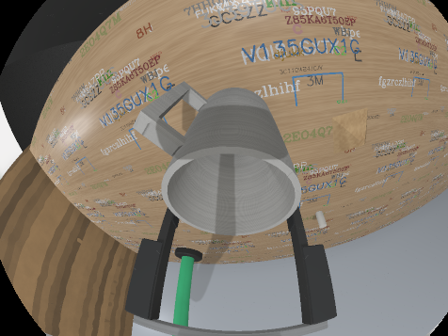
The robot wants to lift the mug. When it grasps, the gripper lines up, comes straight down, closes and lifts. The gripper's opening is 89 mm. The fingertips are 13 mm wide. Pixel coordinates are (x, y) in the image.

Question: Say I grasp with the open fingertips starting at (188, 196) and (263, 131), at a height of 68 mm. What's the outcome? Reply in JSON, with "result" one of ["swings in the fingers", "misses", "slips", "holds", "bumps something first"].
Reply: {"result": "bumps something first"}
